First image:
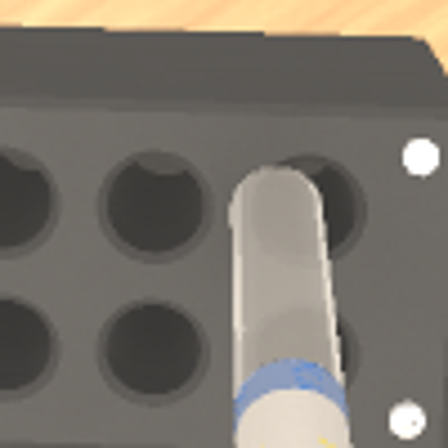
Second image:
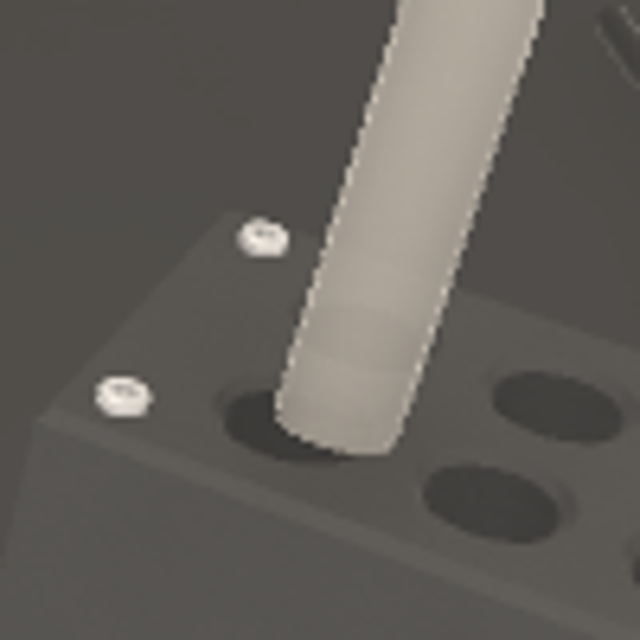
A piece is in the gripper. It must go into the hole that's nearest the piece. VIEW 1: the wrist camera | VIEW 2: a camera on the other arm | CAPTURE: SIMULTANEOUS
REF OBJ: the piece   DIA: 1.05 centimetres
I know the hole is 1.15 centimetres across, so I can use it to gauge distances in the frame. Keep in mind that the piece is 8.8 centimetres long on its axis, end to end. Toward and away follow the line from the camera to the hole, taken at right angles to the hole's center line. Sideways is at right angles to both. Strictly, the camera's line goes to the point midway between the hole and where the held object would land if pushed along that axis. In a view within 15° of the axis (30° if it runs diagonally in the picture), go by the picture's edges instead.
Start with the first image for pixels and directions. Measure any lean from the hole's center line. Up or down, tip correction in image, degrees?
Down 11°
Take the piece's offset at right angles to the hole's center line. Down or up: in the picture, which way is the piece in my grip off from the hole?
up
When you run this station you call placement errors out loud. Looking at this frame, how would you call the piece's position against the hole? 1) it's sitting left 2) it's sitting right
1
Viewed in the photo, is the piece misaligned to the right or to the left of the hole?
Left
